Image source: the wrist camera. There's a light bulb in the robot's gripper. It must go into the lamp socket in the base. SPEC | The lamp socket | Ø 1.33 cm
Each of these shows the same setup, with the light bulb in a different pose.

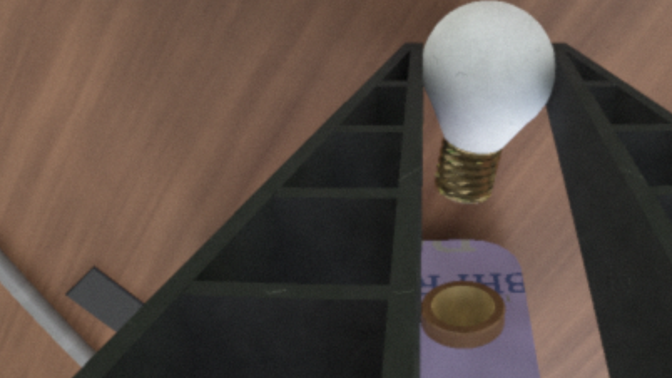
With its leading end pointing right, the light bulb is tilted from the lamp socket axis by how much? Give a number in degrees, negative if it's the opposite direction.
-9
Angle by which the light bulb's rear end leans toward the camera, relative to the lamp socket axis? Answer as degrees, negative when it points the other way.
0
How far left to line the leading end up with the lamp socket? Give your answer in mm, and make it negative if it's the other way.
-0.5
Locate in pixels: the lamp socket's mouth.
[463, 305]
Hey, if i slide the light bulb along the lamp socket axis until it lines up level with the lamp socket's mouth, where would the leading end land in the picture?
[460, 292]
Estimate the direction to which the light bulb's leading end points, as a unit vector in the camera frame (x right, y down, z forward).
[-0.16, 0.89, 0.44]

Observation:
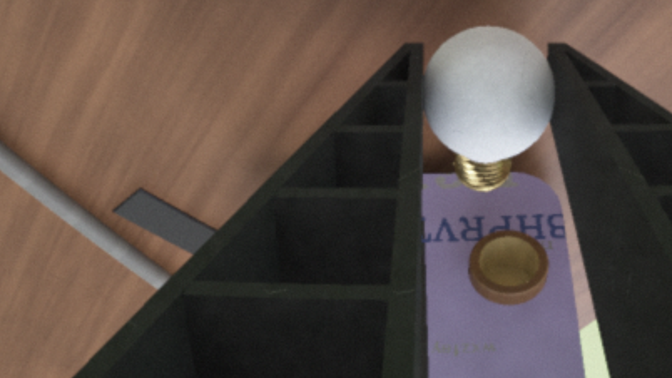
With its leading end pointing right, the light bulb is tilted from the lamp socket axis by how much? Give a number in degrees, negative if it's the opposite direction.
-1
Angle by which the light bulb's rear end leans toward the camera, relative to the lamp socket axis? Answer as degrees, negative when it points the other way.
9
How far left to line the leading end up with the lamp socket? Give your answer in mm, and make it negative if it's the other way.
-7.6
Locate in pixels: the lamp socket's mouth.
[509, 261]
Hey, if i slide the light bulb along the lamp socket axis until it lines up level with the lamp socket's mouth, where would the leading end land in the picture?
[478, 230]
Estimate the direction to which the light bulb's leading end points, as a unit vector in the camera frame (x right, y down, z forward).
[0.00, 0.61, 0.79]

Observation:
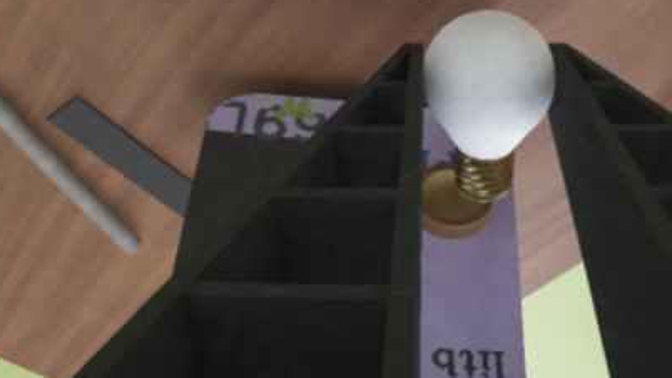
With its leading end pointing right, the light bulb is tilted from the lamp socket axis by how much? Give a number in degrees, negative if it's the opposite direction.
8
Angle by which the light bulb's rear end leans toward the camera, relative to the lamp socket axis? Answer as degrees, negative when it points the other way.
-5
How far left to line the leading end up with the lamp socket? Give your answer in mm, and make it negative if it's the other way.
5.8
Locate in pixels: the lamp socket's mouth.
[452, 193]
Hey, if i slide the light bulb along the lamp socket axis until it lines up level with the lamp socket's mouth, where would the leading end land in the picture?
[476, 210]
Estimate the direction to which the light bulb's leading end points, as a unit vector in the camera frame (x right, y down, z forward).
[0.00, 0.81, 0.59]

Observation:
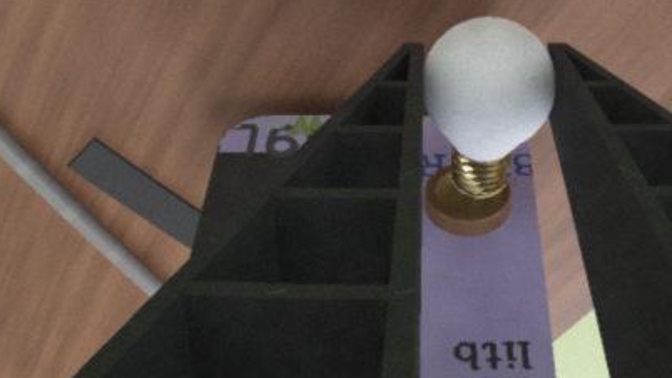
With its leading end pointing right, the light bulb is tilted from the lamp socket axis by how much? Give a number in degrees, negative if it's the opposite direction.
-2
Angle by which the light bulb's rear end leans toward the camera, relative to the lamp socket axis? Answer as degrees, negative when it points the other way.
6
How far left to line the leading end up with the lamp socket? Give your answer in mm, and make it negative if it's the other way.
2.0
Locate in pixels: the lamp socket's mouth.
[468, 190]
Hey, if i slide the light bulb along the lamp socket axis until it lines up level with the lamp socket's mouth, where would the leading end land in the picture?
[478, 183]
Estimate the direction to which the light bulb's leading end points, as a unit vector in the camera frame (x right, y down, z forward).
[-0.03, 0.73, 0.68]

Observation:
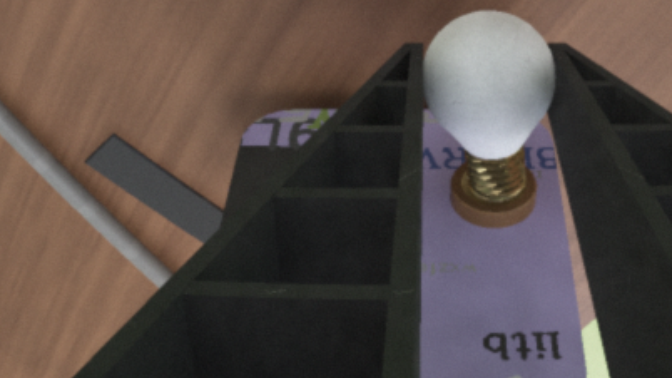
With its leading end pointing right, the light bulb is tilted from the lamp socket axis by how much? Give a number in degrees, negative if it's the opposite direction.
6
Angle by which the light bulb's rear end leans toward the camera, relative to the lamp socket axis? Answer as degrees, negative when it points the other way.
1
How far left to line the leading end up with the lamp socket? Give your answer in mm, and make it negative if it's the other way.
0.6
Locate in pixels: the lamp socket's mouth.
[493, 182]
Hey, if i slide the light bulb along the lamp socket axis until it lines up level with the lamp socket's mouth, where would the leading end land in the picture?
[496, 187]
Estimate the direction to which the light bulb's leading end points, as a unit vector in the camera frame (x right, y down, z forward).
[0.10, 0.80, 0.59]

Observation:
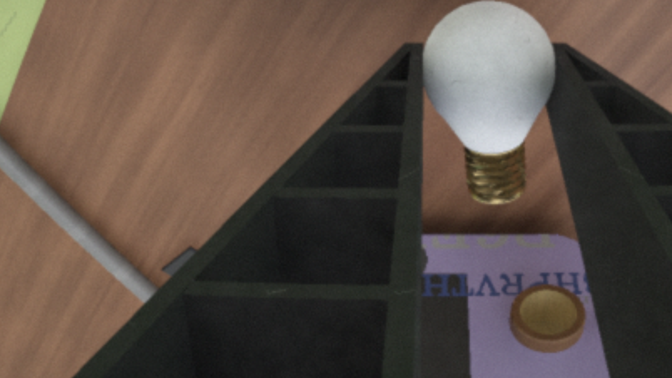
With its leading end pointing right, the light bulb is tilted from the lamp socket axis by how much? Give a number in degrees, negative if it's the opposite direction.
7
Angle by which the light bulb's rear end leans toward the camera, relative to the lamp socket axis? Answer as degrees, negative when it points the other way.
-9
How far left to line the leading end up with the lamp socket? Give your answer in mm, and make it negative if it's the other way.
-13.8
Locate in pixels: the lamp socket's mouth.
[548, 311]
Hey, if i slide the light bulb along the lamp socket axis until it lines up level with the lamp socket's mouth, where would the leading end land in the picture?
[487, 321]
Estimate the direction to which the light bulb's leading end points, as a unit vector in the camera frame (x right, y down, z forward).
[0.09, 0.89, 0.44]

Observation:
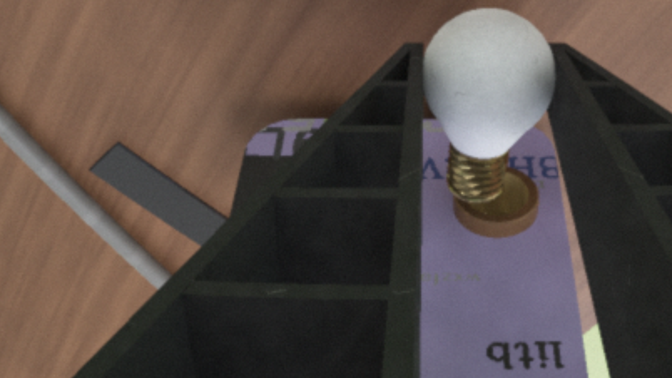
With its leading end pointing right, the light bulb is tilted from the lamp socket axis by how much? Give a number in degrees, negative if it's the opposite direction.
-4
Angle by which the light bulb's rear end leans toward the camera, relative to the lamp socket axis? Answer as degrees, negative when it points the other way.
-2
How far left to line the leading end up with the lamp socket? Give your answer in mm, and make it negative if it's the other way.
-4.6
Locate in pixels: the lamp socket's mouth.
[496, 192]
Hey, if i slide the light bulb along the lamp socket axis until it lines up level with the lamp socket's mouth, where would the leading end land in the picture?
[474, 199]
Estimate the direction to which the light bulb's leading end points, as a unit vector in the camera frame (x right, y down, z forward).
[-0.07, 0.83, 0.56]

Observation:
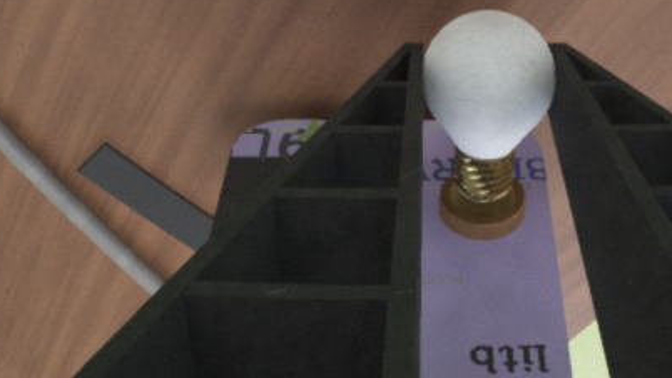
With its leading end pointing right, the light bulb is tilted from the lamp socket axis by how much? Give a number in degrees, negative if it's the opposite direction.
0
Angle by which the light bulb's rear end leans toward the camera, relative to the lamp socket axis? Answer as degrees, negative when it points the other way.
0
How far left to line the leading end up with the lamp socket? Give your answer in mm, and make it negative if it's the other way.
0.0
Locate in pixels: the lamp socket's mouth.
[482, 194]
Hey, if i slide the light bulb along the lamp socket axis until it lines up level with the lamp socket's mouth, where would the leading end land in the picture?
[482, 194]
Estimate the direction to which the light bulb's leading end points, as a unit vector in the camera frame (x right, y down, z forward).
[0.00, 0.81, 0.59]
